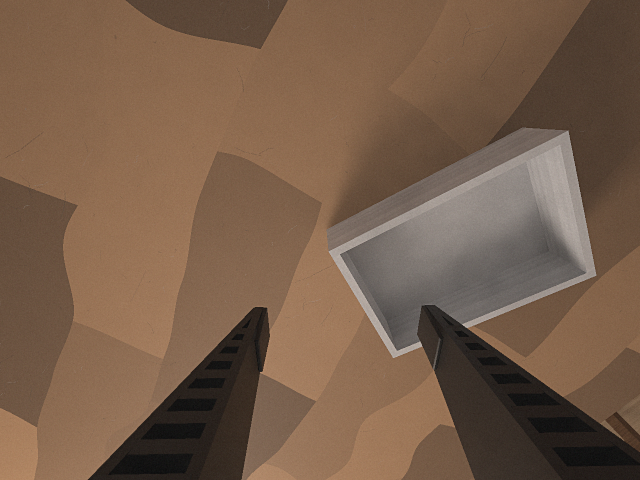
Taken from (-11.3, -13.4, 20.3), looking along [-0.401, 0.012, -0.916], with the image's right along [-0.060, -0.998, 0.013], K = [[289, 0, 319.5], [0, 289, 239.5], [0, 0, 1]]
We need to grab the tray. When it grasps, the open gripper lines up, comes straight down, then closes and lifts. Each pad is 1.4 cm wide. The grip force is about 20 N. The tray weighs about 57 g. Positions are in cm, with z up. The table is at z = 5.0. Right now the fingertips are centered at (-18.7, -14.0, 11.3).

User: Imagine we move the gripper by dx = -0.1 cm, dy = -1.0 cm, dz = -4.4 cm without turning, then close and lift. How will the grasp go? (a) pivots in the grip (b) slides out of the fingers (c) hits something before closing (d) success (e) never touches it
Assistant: d

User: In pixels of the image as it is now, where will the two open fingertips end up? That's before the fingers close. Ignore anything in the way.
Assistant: (300, 266) and (410, 265)

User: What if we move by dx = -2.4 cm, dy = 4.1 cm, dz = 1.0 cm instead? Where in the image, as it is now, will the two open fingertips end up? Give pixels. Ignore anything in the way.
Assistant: (168, 394) and (318, 392)

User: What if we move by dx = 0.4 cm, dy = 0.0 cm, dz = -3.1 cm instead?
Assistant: (277, 272) and (398, 270)

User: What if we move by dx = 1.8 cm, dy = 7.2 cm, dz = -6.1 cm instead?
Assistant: (151, 231) and (255, 230)

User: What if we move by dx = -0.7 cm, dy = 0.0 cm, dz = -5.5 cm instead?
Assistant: (284, 267) and (386, 266)

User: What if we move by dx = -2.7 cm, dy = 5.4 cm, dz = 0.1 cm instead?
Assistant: (149, 381) and (287, 379)

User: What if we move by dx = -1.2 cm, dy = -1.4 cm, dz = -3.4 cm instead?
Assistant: (308, 295) and (422, 293)

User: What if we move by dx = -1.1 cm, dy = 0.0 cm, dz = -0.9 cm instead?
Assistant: (275, 328) and (410, 326)
